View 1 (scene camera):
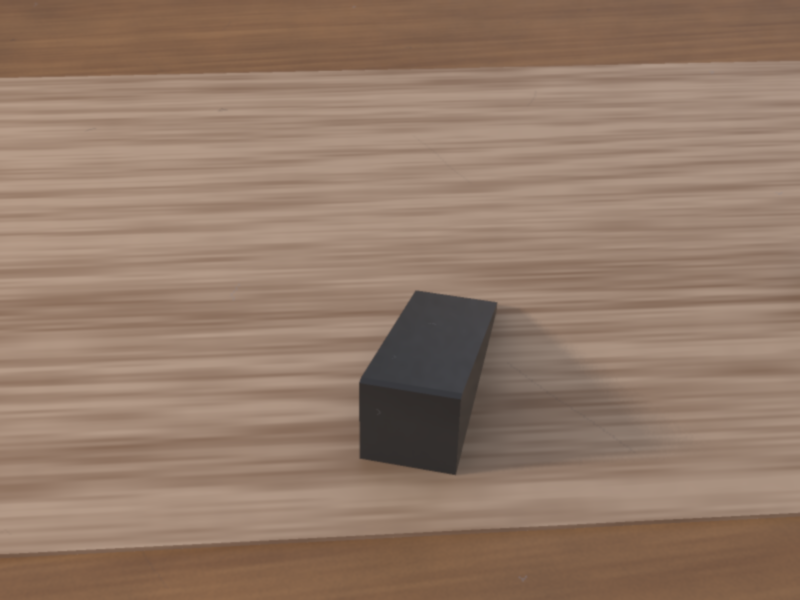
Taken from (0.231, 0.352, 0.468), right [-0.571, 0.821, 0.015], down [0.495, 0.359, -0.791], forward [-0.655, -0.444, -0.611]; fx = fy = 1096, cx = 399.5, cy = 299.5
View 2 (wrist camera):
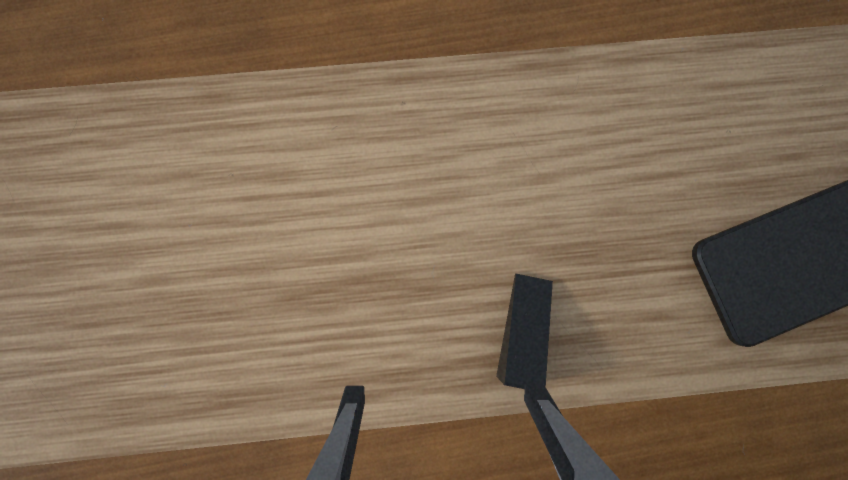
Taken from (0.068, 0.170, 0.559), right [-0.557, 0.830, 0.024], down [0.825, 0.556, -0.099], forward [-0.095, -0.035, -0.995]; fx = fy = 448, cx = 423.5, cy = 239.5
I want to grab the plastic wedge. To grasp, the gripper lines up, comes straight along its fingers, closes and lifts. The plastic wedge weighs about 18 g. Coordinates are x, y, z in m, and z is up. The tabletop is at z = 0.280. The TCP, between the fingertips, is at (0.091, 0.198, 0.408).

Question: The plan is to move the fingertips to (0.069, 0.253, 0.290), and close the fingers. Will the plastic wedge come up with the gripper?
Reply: Yes

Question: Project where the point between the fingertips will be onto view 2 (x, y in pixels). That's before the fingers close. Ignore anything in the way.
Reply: (529, 365)

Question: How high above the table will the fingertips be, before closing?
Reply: 0.010 m

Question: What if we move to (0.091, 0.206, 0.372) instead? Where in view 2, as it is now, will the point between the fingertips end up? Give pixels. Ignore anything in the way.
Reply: (455, 382)

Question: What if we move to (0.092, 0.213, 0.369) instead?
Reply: (467, 393)

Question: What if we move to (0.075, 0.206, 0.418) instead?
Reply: (497, 370)

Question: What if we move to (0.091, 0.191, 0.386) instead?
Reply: (425, 365)

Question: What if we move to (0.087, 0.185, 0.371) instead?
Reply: (418, 343)

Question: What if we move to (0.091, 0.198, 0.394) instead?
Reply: (441, 383)

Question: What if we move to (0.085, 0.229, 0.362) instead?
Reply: (506, 397)
